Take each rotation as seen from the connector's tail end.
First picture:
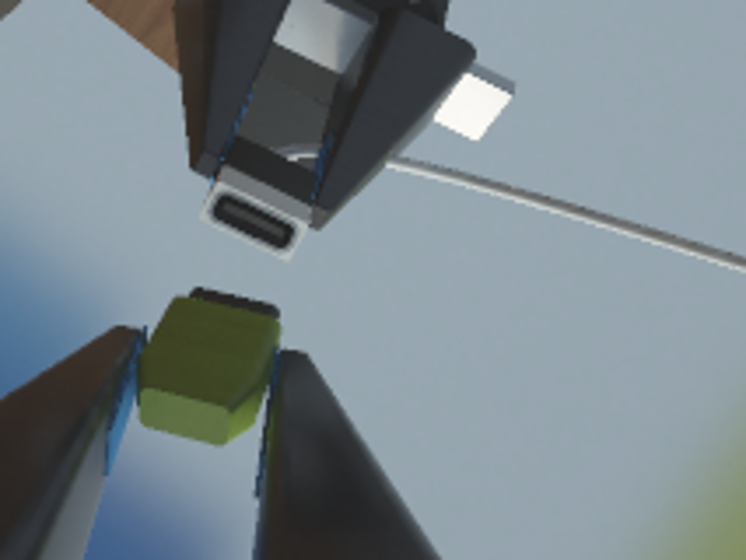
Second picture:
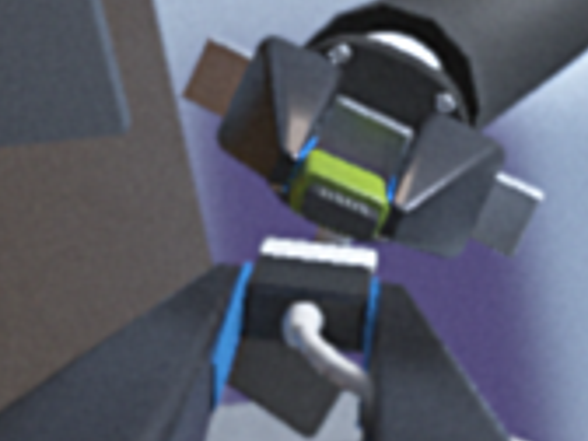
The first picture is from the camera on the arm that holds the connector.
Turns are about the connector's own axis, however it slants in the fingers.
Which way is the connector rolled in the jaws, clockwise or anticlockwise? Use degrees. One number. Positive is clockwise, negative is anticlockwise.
0
